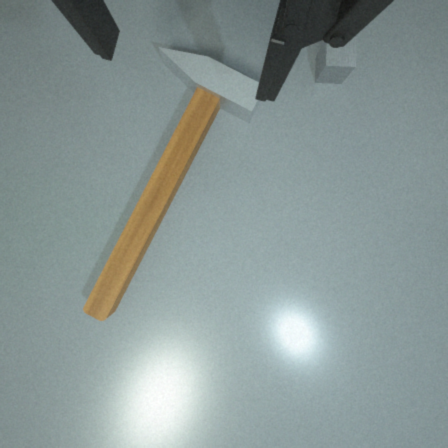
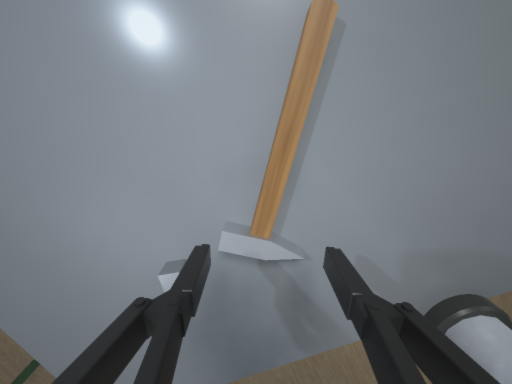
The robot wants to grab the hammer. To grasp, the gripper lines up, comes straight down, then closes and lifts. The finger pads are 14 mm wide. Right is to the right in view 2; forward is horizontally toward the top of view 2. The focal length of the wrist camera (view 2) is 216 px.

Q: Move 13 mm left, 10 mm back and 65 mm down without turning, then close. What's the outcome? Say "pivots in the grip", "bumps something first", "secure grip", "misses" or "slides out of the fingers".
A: secure grip
